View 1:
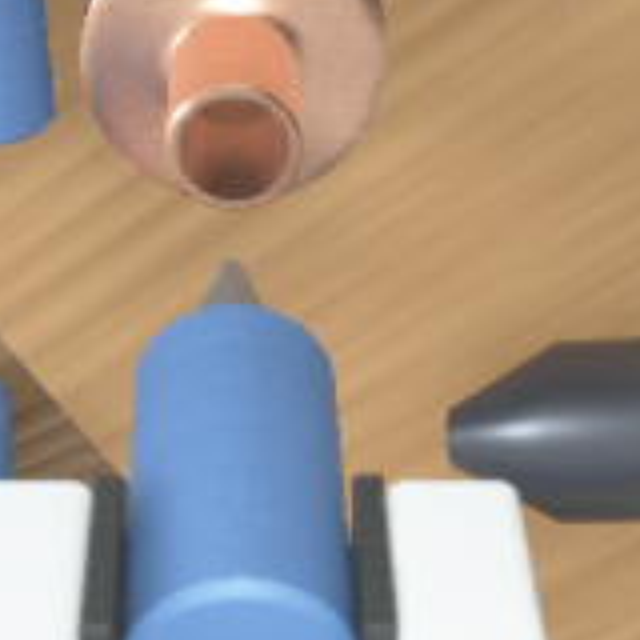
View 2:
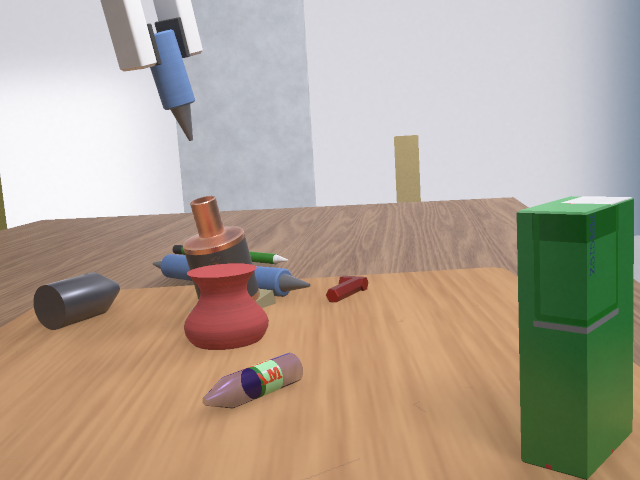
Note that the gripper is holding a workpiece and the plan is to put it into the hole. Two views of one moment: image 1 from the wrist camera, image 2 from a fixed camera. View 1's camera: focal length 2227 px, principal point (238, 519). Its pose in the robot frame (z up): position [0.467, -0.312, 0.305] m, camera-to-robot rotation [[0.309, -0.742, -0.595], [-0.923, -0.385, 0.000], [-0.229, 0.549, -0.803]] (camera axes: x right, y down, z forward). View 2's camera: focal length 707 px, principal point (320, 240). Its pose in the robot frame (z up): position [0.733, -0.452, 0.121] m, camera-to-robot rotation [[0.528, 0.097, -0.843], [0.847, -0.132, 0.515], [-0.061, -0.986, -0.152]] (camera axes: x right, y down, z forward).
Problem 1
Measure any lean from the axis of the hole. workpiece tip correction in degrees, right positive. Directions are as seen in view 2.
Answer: -2

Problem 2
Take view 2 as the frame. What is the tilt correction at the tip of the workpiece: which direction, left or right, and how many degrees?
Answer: Left, 2°

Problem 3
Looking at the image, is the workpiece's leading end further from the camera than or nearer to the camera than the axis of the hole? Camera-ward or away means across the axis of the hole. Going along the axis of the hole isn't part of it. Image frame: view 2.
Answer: nearer

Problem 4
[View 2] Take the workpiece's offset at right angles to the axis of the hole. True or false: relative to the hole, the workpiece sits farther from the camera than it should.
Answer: False

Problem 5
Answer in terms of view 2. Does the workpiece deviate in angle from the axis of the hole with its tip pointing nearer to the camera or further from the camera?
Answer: nearer
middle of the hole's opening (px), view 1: (233, 149)
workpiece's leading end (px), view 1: (231, 269)
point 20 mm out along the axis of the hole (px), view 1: (234, 233)
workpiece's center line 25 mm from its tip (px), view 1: (234, 418)
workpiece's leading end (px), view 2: (191, 140)
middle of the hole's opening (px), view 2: (202, 199)
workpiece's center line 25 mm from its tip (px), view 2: (176, 96)
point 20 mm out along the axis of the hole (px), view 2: (193, 166)
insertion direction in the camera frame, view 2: [0.21, 0.92, 0.32]
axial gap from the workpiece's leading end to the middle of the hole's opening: 35.1 mm
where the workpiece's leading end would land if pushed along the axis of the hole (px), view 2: (207, 199)
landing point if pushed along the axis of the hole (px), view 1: (231, 117)

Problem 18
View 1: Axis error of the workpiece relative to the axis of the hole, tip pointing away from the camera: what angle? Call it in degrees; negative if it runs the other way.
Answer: -3
